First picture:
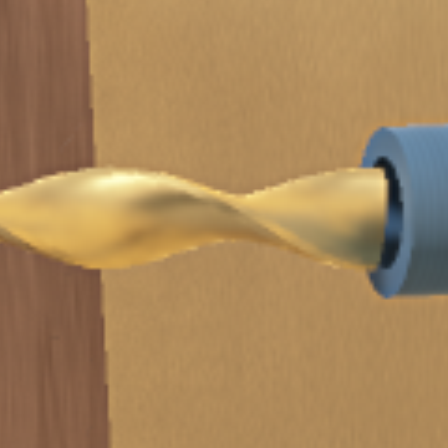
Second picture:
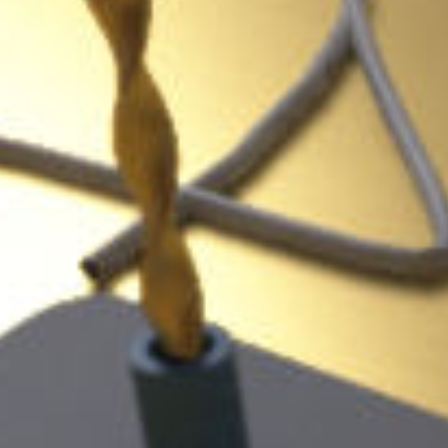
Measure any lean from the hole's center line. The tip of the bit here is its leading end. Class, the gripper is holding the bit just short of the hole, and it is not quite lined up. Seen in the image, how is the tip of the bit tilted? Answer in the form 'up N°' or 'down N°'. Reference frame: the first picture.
down 3°
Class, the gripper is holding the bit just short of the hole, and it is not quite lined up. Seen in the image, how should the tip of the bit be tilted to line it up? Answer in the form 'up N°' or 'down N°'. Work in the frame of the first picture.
up 3°
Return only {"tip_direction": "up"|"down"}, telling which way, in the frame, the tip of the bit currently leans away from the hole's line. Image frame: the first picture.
{"tip_direction": "down"}
